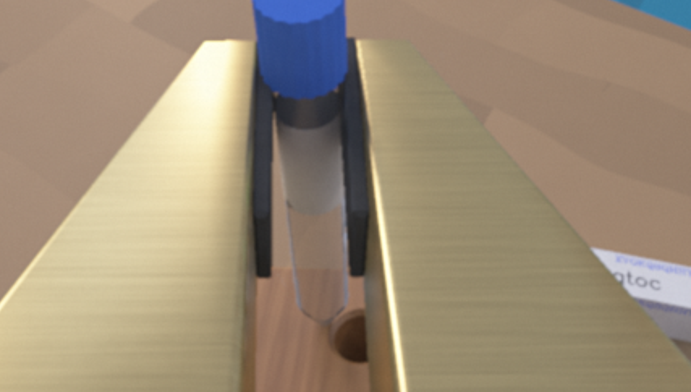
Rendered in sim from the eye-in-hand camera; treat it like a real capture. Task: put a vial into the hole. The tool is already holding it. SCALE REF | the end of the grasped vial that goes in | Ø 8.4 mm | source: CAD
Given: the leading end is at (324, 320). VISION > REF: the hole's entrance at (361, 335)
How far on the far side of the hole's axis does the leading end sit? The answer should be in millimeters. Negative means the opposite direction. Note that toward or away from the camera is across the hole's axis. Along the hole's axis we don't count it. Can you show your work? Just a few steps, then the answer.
Leading end at (324, 320), hole at (361, 335)
Gap along the axis ≈ 0.3 mm
Pushed straight in, it lands at (324, 321)
Its miss has a component of 21.3 px farther from the camera
Scale that way ≈ 5.02 px/mm
Offset = 21.3 / 5.02 = 4.2 mm
Final answer: +4.2

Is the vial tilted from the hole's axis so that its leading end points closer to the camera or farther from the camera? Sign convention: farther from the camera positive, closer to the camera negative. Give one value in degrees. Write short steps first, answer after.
Leading end at (324, 320)
50 mm back along its center line: (308, 121)
If it were straight, that would be at (271, 90)
The difference has a component of 33.8 px closer to the camera
At about 4.89 px/mm, that's 33.8 / 4.89 = 6.9 mm
Its rear end leans asin(6.9 / 50) = 8° that way, so its leading end points farther from the camera
Final answer: +8

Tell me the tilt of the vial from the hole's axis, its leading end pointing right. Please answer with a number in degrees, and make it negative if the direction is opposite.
-4

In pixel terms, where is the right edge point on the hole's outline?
(389, 329)

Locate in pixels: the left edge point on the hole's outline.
(333, 341)

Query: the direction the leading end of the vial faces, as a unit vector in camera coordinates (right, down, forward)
[0.06, 0.69, 0.73]

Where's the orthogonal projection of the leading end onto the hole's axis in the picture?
(361, 334)
